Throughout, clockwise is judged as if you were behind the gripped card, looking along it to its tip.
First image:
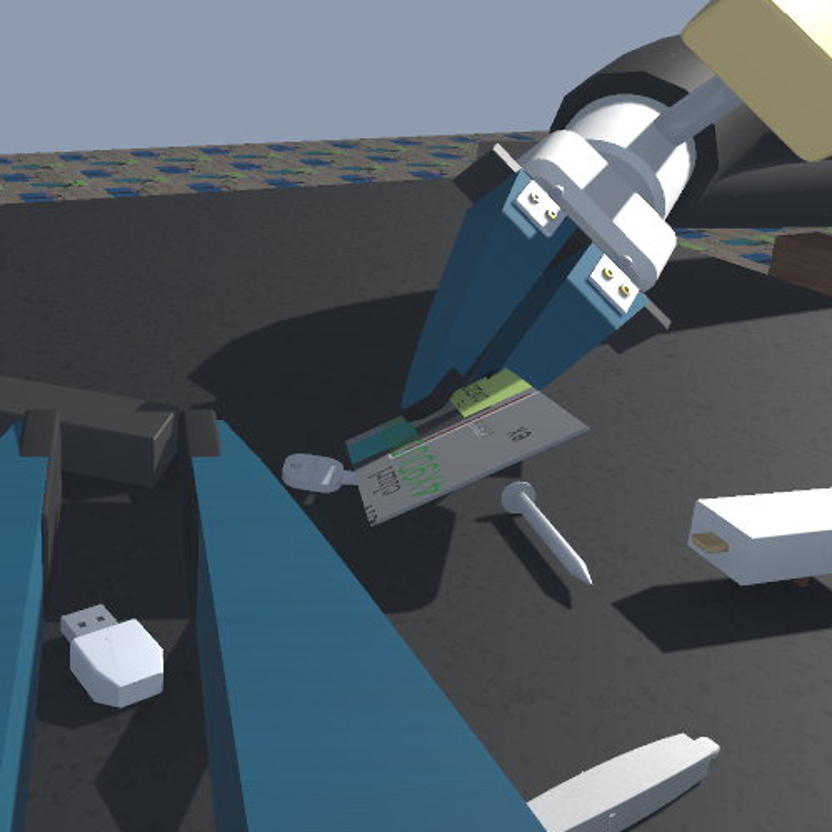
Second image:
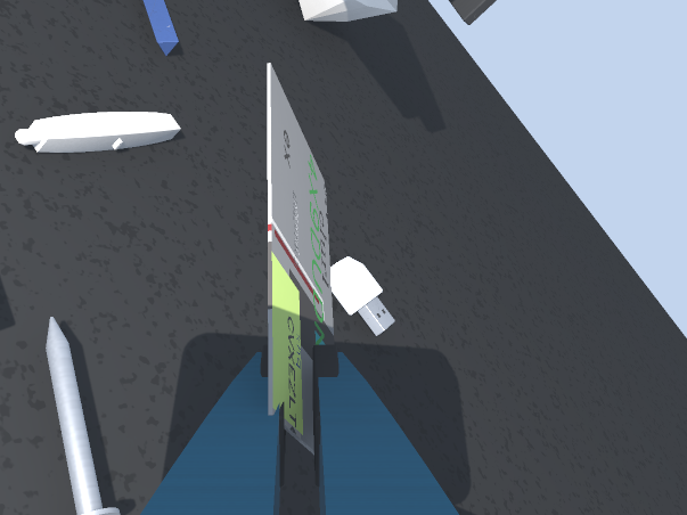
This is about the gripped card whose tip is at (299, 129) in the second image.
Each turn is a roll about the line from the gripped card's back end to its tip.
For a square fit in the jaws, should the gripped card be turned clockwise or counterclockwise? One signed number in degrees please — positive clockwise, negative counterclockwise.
16
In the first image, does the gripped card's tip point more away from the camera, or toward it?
Toward
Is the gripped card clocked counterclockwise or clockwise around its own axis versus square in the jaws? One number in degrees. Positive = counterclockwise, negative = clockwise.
16
